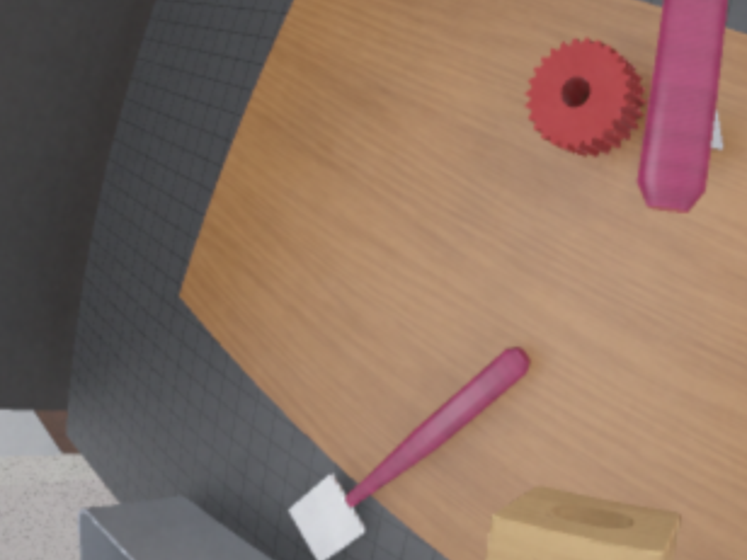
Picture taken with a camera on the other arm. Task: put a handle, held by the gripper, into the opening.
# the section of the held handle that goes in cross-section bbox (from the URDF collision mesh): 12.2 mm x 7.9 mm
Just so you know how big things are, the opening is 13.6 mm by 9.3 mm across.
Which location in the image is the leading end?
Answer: (667, 209)

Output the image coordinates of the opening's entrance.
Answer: (592, 516)

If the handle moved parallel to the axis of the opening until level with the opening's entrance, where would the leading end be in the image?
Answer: (623, 507)

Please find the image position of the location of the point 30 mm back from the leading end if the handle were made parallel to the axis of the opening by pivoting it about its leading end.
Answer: (686, 47)

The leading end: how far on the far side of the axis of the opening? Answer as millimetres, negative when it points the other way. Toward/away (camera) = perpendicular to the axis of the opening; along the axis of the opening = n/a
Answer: 7.3

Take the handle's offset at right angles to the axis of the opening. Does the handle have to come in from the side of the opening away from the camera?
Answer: Yes

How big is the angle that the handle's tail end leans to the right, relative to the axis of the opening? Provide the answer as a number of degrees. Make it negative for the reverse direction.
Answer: 1

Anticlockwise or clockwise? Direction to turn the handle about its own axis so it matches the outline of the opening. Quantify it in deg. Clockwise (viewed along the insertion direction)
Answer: Clockwise, 6°
